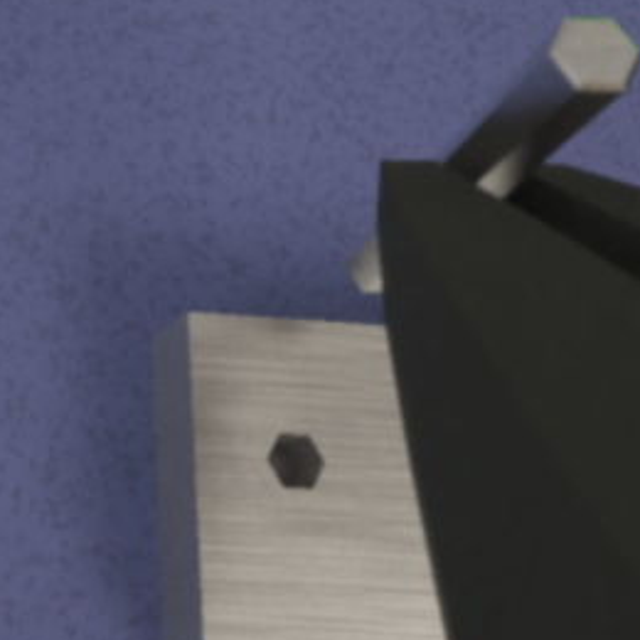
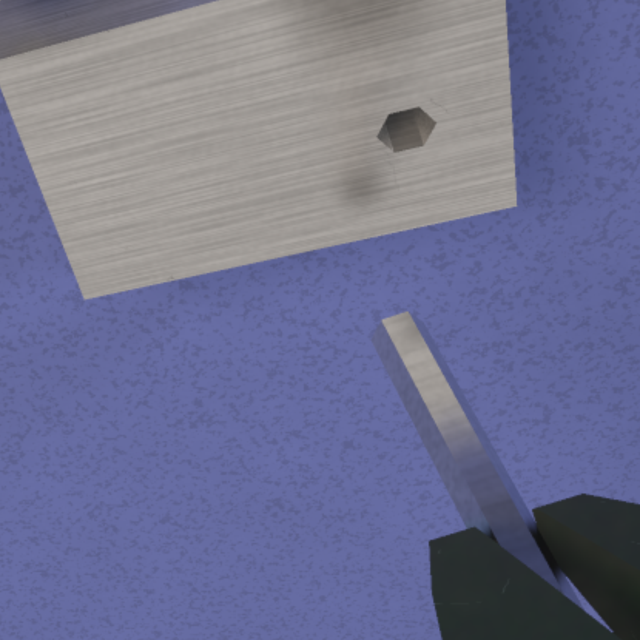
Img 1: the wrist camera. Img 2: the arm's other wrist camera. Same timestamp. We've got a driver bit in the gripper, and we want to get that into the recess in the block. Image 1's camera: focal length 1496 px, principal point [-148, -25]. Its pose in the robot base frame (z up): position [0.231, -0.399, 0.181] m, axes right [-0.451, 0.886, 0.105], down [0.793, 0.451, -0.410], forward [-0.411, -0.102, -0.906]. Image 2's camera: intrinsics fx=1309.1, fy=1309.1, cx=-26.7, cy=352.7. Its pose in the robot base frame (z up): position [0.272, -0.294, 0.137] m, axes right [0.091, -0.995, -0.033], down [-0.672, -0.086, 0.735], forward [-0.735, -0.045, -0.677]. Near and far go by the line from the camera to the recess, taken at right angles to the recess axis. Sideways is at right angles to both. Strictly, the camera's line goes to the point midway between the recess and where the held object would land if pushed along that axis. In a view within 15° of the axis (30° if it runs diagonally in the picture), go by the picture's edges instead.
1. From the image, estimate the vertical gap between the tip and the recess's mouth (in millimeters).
12.6
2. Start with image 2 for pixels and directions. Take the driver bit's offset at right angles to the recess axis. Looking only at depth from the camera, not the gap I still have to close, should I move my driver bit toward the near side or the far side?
Toward the near side.
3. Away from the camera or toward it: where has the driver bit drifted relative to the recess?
Away from it
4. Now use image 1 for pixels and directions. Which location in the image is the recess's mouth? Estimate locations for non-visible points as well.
[295, 461]
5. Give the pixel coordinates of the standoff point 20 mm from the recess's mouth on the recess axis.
[371, 437]
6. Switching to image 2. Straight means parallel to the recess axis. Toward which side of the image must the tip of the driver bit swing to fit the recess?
Right
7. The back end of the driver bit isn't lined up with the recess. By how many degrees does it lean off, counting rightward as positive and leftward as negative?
+10°
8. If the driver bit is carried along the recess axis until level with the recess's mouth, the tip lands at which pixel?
[377, 256]
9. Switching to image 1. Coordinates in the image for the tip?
[374, 267]
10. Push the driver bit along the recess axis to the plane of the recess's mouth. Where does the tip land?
[328, 292]
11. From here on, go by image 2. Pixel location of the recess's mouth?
[406, 130]
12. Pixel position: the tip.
[395, 328]
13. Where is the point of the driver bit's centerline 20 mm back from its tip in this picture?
[462, 453]
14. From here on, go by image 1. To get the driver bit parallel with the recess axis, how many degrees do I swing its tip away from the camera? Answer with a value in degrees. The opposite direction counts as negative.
-9
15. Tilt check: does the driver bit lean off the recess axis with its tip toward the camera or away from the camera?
Away
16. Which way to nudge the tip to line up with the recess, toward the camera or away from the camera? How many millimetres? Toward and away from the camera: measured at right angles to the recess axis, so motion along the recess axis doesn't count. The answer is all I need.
12.9 mm toward
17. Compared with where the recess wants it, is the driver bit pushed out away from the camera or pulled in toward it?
Pushed out
